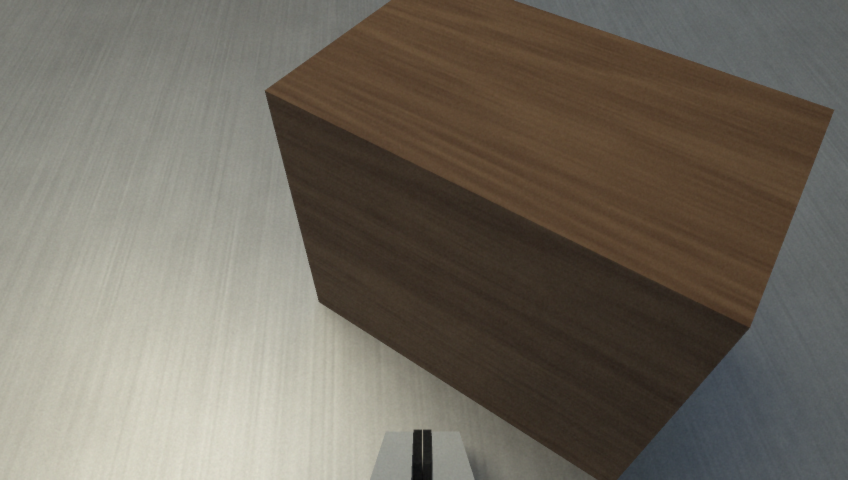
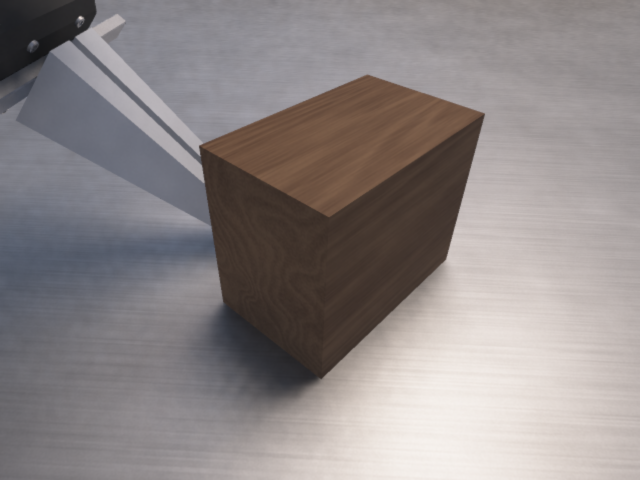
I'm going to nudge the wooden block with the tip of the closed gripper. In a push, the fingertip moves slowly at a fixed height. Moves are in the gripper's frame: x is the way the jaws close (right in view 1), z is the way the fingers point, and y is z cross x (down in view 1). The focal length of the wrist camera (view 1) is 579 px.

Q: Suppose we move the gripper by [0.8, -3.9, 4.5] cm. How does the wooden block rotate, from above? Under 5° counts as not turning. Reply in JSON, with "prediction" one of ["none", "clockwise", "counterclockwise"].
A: {"prediction": "clockwise"}
